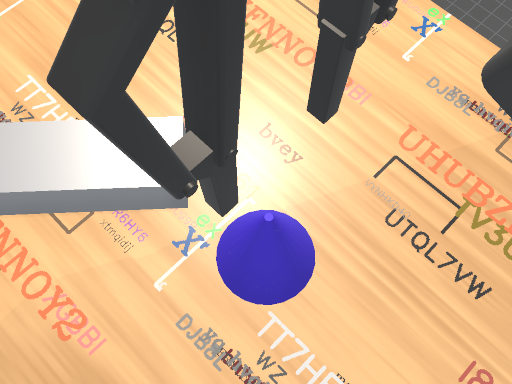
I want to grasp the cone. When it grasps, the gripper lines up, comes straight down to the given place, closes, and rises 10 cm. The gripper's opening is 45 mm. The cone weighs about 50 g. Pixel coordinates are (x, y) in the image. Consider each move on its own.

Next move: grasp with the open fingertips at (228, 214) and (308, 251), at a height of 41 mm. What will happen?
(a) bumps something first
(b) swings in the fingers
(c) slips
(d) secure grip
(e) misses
d

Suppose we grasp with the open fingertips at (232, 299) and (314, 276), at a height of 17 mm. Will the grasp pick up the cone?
No.

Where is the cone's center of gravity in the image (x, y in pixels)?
(266, 246)

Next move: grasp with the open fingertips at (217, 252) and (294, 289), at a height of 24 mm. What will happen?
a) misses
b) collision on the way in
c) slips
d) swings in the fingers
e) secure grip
c

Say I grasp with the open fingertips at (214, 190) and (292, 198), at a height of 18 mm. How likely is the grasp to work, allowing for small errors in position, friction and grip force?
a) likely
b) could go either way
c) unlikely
c

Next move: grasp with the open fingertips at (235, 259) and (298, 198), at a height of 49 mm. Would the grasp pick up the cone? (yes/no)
yes

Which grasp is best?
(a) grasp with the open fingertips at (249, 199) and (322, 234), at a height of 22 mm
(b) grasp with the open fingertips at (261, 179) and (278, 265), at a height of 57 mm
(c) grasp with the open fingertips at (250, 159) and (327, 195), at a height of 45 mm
(b)

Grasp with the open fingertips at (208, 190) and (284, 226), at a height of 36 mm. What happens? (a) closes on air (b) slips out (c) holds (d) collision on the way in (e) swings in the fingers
d

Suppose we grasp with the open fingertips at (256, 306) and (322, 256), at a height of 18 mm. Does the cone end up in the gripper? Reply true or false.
false

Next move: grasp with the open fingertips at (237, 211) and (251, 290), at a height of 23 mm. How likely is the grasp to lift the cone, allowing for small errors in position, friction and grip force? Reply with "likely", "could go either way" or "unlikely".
could go either way
